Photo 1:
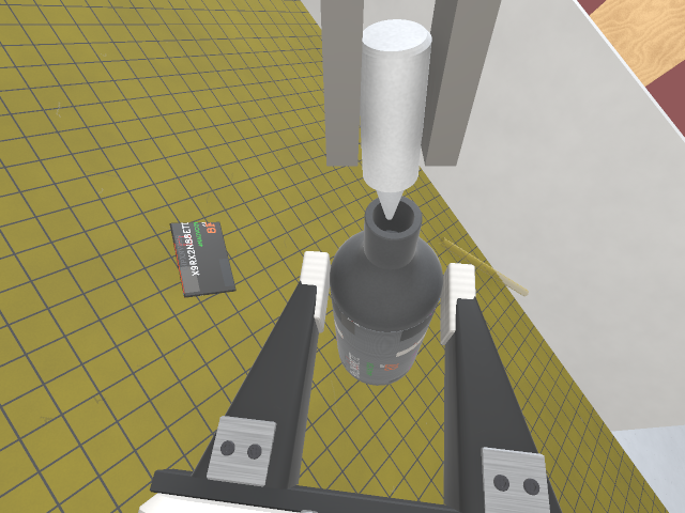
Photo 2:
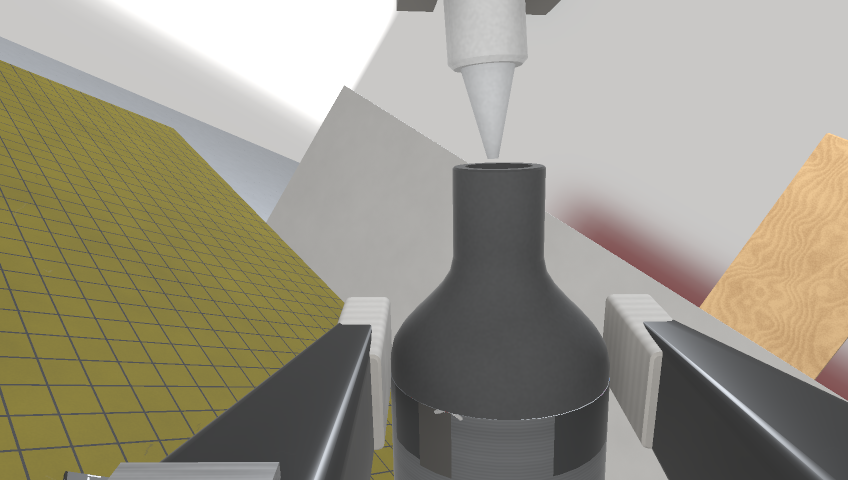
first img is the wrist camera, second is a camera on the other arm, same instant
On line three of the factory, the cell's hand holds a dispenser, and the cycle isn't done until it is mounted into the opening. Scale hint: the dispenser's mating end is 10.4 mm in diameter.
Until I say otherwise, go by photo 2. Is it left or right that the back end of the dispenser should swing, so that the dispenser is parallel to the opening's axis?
right
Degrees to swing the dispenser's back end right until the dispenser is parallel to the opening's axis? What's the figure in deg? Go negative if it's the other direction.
4
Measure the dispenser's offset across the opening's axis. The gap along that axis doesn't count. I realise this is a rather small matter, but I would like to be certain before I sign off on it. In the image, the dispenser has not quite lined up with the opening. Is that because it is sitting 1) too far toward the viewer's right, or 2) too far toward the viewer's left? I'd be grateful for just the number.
2
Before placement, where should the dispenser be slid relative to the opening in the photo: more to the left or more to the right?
It should be slid more to the right.
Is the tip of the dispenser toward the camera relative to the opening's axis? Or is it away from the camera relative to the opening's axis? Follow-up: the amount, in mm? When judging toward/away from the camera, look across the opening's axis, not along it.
toward, 2 mm
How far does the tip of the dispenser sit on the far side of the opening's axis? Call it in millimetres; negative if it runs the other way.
-2
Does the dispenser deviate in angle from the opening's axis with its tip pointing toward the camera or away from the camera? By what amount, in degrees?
toward, 4 degrees
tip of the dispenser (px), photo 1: (389, 217)
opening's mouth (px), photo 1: (393, 215)
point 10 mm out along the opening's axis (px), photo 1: (396, 195)
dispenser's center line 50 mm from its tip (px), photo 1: (393, 59)
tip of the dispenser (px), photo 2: (493, 158)
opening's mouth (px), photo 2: (498, 165)
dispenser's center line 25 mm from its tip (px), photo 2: (485, 25)
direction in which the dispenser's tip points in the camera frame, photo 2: [0.08, 0.99, 0.14]
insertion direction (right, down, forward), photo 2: [0.02, 0.98, 0.21]
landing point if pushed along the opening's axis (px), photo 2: (493, 166)
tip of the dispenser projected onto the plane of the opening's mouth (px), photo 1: (388, 220)
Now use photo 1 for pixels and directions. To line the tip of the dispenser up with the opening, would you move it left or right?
right
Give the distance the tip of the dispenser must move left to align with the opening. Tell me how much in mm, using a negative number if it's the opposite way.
-1
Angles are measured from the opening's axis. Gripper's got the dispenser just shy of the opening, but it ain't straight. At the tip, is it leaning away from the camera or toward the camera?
Toward
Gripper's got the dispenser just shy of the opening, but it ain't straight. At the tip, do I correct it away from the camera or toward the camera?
Away
